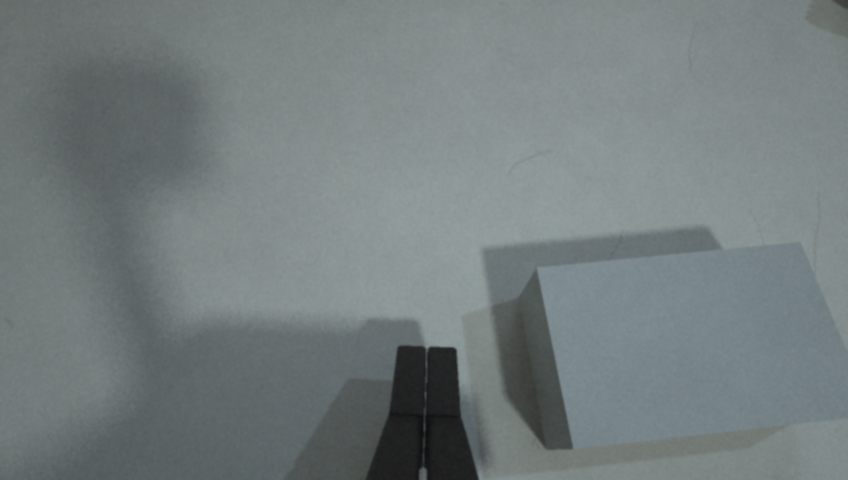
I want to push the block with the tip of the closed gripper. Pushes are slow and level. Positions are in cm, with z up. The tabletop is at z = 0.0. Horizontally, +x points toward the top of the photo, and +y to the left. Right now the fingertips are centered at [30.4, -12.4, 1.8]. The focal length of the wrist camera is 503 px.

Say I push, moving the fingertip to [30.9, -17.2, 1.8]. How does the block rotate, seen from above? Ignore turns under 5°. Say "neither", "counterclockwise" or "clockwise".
neither

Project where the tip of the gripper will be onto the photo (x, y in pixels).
[591, 353]

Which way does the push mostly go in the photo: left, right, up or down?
right

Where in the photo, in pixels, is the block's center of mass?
[670, 347]

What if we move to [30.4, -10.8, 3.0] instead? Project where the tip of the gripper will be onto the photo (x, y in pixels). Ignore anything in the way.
[368, 365]

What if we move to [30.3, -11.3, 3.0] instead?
[384, 370]

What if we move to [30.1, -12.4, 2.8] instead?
[426, 377]
